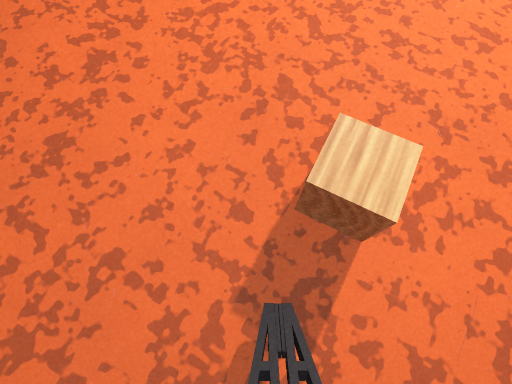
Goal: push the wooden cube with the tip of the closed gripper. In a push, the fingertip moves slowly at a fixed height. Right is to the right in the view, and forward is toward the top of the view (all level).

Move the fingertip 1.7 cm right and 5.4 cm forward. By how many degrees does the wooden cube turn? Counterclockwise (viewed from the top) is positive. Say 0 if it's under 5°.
-14

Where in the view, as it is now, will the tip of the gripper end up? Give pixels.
(305, 196)

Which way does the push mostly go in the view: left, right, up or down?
up

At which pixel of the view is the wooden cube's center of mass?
(351, 181)

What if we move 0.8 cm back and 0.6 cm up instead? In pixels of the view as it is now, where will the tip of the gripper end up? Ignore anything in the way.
(279, 327)
